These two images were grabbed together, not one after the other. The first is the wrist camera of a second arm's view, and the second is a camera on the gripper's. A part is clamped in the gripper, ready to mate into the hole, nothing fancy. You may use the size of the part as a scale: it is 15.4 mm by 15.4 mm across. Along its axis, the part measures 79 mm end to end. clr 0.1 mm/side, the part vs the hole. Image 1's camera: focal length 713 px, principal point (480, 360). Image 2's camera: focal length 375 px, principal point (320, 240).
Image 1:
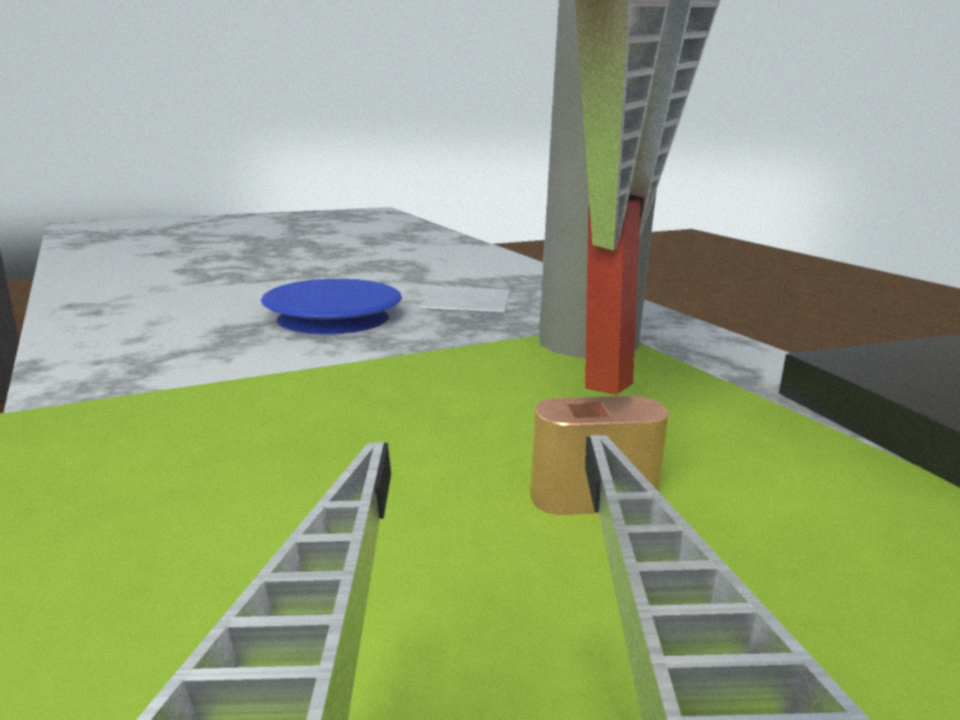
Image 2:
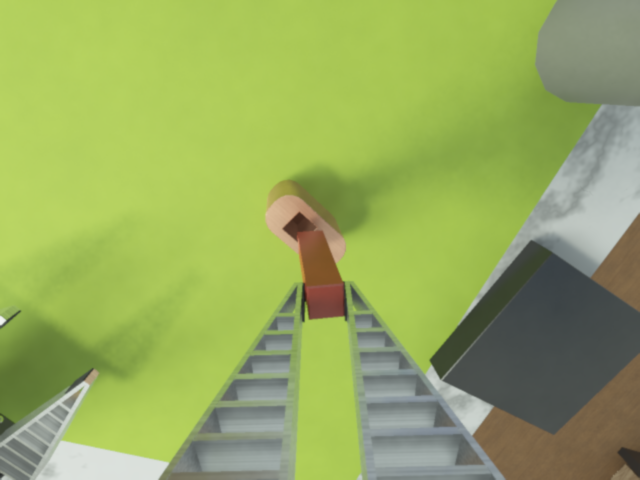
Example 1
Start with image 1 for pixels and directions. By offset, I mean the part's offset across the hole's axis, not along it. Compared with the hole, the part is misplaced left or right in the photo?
Right

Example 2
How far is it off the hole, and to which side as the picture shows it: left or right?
8.0 mm to the right

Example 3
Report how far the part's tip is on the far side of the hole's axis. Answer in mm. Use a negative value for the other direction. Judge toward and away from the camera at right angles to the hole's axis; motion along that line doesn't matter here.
2.5

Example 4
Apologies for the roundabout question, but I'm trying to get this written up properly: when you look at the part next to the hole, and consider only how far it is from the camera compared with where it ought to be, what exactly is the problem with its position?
It's too far from the camera

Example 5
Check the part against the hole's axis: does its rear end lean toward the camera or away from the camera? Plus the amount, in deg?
away, 2 degrees
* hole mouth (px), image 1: (588, 409)
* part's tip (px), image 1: (609, 387)
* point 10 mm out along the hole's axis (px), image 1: (590, 388)
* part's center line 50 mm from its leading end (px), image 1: (612, 272)
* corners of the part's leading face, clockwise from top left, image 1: (586, 389), (601, 379), (631, 385), (617, 394)
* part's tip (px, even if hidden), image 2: (310, 242)
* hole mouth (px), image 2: (299, 228)
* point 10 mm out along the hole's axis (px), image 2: (300, 233)
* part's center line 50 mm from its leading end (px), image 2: (319, 275)
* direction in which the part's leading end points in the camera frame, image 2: [-0.11, -0.31, 0.95]
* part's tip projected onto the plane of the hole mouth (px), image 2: (309, 236)
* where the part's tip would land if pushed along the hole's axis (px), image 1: (607, 409)
